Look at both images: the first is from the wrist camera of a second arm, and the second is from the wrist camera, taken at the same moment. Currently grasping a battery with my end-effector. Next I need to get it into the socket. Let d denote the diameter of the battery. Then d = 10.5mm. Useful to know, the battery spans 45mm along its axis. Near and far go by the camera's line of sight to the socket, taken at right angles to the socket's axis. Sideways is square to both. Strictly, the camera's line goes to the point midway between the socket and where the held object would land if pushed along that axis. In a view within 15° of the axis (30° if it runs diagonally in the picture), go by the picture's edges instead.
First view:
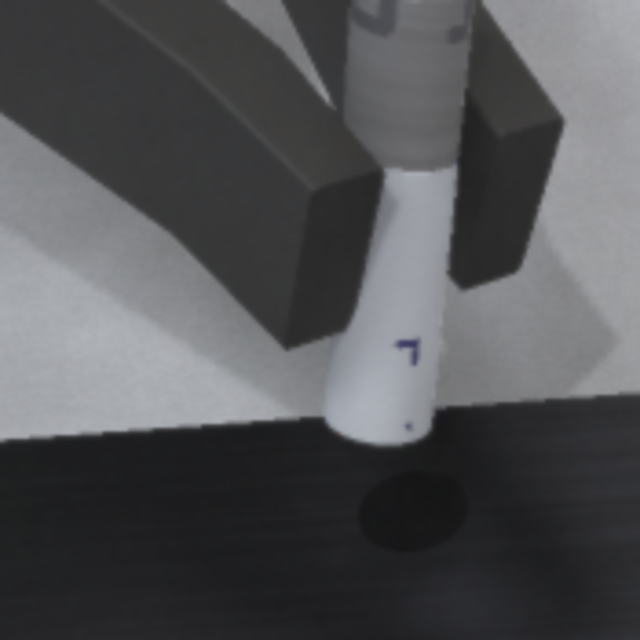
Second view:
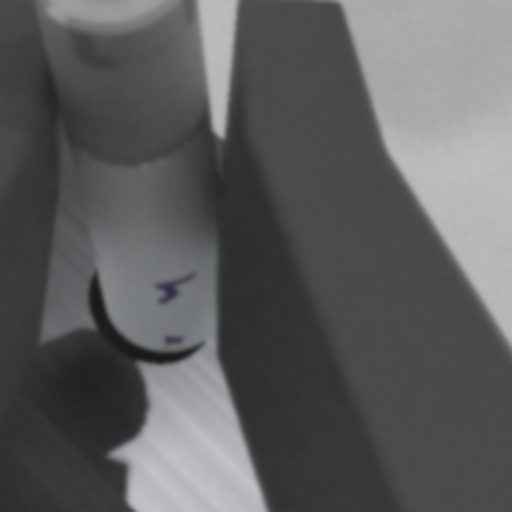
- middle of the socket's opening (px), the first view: (413, 510)
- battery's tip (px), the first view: (377, 421)
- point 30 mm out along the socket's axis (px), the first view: (350, 282)
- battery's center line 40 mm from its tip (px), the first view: (410, 21)
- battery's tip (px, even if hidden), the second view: (169, 294)
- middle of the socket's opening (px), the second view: (150, 305)
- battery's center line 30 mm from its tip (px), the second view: (132, 87)
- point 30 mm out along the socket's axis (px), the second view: (262, 111)
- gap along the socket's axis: 9.1 mm
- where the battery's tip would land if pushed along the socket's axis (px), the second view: (138, 346)
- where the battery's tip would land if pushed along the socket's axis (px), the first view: (395, 484)

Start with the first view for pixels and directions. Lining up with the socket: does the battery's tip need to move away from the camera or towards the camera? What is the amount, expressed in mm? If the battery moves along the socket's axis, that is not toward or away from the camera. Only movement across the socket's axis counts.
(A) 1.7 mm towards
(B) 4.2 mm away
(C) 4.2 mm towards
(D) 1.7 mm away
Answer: C

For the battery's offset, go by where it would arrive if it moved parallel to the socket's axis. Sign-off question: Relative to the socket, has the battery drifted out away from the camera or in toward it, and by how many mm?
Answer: Out away from the camera, 4.2 mm

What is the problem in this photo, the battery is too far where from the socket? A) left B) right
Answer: A

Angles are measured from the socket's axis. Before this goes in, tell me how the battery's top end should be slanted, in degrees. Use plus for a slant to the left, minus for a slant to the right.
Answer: +18°

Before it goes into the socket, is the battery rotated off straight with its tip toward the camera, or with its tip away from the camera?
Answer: It's rotated with its tip toward the camera.

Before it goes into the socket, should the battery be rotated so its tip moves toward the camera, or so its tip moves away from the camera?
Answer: It should be rotated so its tip moves away from the camera.

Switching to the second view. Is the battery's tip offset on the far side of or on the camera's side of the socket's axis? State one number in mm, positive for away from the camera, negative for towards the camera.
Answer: -4.2

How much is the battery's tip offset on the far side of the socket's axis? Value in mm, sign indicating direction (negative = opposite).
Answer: -4.2
